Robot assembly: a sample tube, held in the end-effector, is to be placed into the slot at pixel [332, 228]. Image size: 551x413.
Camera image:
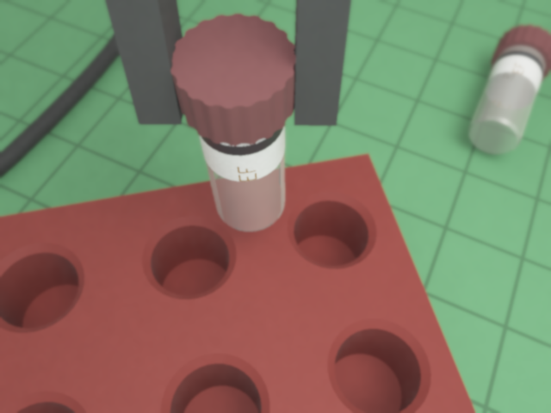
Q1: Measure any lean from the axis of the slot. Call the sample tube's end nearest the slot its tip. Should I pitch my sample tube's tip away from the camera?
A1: No.
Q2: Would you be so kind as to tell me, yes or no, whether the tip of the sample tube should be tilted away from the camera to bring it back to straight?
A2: No
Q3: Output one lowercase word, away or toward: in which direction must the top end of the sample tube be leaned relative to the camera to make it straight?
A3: away
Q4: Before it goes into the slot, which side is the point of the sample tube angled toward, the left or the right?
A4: It's angled toward the right.
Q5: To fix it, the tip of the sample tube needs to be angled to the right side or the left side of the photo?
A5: It needs to be angled to the left side.
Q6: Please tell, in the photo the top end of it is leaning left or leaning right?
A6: left
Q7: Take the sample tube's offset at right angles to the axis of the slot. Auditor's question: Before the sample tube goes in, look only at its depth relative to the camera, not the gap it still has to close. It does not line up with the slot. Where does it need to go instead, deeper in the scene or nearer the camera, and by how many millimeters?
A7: Deeper in the scene, 2.6 mm
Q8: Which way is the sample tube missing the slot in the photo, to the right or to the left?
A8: It's missing it to the left.
